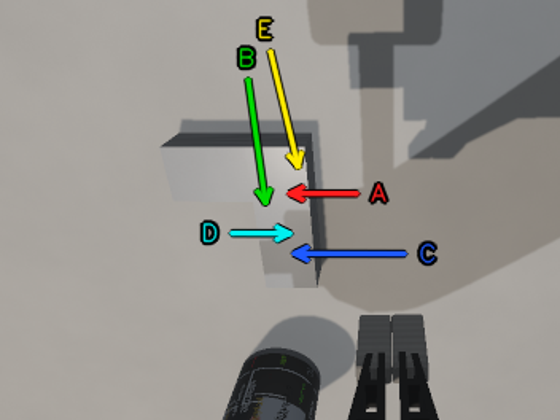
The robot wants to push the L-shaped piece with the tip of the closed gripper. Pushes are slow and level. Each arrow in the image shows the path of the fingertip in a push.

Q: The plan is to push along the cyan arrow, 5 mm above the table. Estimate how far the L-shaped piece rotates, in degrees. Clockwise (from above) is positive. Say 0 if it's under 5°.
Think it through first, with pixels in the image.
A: The push goes from (232, 233) to (289, 233).
In the image, it goes mostly right.
The center of mass is at (265, 198). Projected to the push's height, it's at (267, 194).
The push's line passes below the center of mass.
Pushing right, below the center of mass, turns it counterclockwise.
Answer: -26
